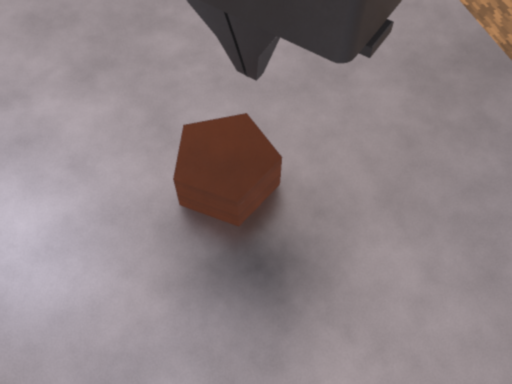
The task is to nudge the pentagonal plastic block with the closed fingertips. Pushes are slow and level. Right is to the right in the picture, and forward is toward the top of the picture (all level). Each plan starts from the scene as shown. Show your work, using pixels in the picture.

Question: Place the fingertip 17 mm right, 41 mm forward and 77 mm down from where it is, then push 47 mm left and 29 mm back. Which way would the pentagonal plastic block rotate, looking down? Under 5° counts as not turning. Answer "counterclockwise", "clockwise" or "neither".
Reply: Center of mass: [225, 167]
Path: [276, 112] to [206, 145]
Looking along the push, its line passes 24 mm right of the center of mass.
Pushing on the right turns it counterclockwise.
Answer: counterclockwise

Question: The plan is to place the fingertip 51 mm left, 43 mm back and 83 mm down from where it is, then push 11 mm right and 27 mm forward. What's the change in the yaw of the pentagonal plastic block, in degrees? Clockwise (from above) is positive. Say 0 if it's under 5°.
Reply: Center of mass: [225, 167]
Path: [167, 221] to [187, 185]
Looking along the push, its line passes 20 mm left of the center of mass.
Pushing on the left turns it clockwise.
Answer: 19

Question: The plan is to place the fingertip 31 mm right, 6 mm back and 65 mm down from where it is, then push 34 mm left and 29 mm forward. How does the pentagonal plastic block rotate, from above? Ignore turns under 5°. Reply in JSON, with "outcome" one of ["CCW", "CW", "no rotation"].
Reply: Center of mass: [225, 167]
Path: [300, 156] to [245, 120]
Looking along the push, its line passes 32 mm right of the center of mass.
Pushing on the right turns it counterclockwise.
Answer: {"outcome": "CCW"}
